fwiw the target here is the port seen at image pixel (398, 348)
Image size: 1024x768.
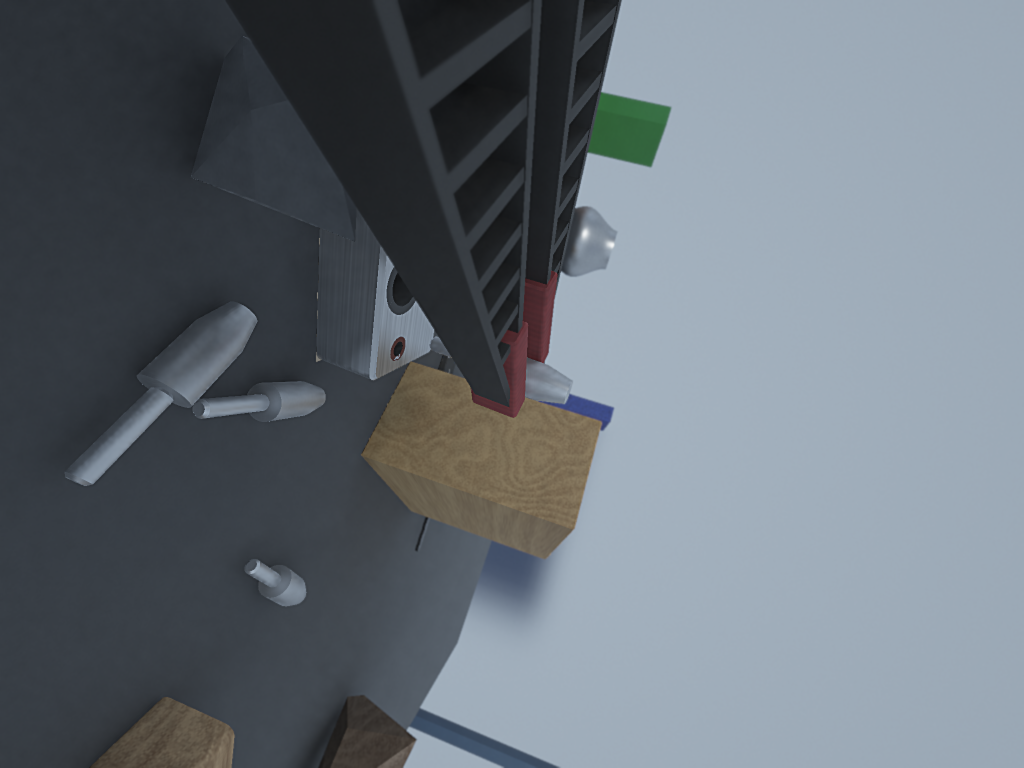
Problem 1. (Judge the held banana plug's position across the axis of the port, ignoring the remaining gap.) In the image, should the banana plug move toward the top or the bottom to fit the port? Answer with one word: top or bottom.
bottom
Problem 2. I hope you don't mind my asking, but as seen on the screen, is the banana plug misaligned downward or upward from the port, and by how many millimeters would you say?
Upward, 5 mm
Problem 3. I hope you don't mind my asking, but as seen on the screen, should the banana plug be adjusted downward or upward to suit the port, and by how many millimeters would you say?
Downward, 5 mm
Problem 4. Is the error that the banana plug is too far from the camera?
No
